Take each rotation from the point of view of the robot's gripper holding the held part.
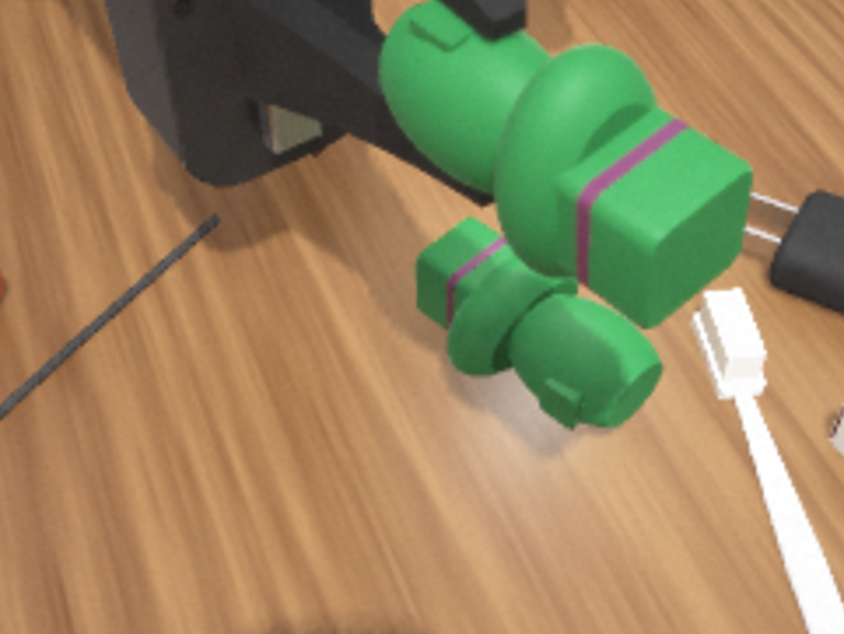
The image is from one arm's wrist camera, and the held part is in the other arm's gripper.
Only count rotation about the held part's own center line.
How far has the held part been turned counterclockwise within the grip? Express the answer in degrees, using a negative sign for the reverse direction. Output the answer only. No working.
-5

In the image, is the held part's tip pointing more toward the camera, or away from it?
toward
